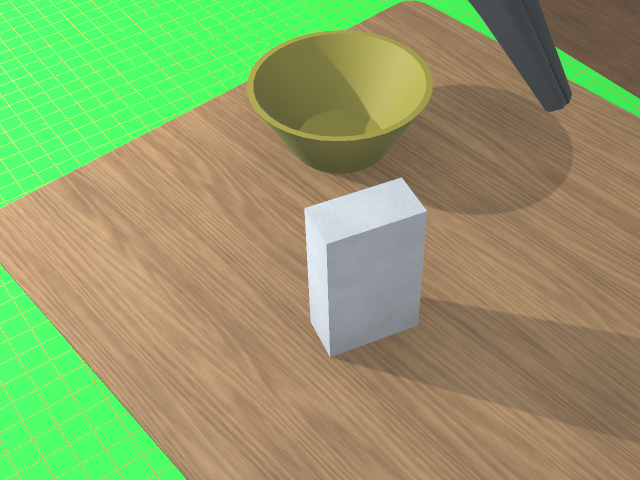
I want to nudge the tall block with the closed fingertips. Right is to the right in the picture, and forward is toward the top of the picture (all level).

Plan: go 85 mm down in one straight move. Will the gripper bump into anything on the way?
Yes
